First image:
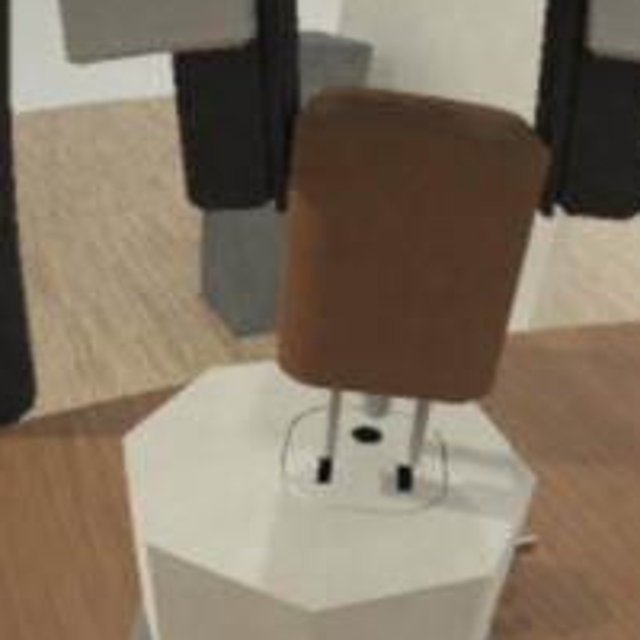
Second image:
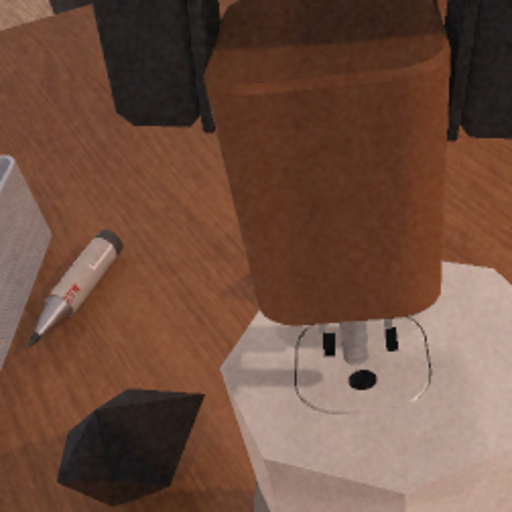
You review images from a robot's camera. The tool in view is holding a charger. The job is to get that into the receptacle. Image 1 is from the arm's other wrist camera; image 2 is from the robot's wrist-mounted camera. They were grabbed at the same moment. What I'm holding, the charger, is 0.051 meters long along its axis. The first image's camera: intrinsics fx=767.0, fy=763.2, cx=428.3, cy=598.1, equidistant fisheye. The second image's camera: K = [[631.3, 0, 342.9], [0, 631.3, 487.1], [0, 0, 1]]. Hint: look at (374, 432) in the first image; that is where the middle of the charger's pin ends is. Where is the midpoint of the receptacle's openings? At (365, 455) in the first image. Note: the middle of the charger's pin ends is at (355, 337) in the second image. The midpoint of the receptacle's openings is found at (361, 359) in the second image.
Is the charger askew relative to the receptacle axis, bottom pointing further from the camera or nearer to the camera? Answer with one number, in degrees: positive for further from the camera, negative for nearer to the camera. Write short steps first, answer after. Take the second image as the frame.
Bottom at (355, 337)
50 mm back along its center line: (326, 35)
If it were straight, that would be at (326, 35)
The difference has a component of 0.0 px nearer to the camera
At about 2.91 px/mm, that's 0.0 / 2.91 = 0.0 mm
Its upper end leans asin(0.0 / 50) = 0° that way
So: 0

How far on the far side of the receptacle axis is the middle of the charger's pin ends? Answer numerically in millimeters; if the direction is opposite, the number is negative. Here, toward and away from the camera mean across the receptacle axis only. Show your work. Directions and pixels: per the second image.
The second image: bottom at (355, 337), receptacle at (361, 359)
The first image: bottom at (374, 432), receptacle at (365, 455)
Let g be the gap along the axis, d the offset away from the second image's camera, and s the offset to the right in the second image
s ≈ -0.7 mm
In the second image it looks 4.2 mm out along the axis: 0.74 g + 0.67 d = 4.2
In the first image it looks 3.8 mm out along the axis: 0.81 g - 0.58 d - 0.04 s = 3.8
Solving: g = 5.1 mm, d = 0.6 mm
So: 0.6
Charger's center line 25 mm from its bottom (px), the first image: (395, 289)
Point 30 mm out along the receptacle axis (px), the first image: (390, 287)
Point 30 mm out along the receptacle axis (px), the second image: (348, 218)
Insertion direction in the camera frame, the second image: [0.09, 0.59, 0.80]
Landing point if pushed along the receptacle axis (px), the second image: (357, 357)
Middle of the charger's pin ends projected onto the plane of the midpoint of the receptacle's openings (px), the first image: (370, 457)

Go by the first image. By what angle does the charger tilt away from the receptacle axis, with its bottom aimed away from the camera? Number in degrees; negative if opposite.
0
